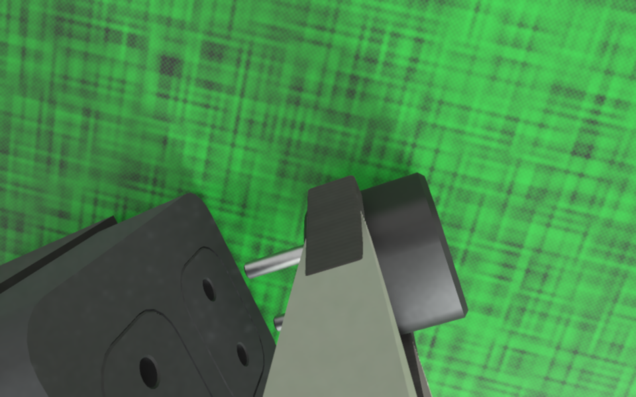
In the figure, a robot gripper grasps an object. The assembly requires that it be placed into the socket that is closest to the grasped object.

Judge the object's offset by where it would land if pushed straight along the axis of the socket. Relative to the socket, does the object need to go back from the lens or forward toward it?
Forward toward the lens, 7.6 mm.
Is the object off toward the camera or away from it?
away
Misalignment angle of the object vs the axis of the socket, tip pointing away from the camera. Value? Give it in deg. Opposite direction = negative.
-1
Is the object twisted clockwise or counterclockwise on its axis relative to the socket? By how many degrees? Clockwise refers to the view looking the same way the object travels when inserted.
counterclockwise, 17 deg
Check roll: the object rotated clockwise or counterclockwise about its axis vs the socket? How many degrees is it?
counterclockwise, 17 deg
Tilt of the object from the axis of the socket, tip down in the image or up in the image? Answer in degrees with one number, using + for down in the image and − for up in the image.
-4
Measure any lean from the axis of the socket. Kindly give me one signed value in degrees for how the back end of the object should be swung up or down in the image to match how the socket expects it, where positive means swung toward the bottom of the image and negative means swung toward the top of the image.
-4°
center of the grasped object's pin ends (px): x=261, y=298
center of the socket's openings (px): x=226, y=322
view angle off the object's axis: 72 deg
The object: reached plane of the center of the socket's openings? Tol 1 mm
no
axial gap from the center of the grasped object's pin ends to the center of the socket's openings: 8.1 mm
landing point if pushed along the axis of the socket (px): x=234, y=308
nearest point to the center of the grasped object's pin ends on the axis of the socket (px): x=255, y=311
